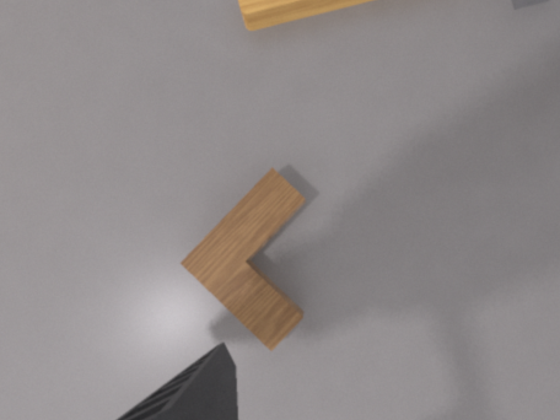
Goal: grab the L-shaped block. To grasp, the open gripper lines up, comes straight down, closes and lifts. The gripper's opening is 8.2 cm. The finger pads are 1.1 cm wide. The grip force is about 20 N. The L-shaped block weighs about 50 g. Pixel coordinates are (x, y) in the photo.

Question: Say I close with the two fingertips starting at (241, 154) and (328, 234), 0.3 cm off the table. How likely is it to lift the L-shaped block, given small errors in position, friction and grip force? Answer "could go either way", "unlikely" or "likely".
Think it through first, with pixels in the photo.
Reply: Way in: clear.
The fingers overlap it by 1.8 cm from their tips.
Width at the pads: 2.9 cm
Once gripped, the pads press on it head-on.
Weight: about 50 g
Center of mass: (251, 258), 4.9 cm horizontally from the middle of where it's gripped
The pads can hold that.
Answer: likely
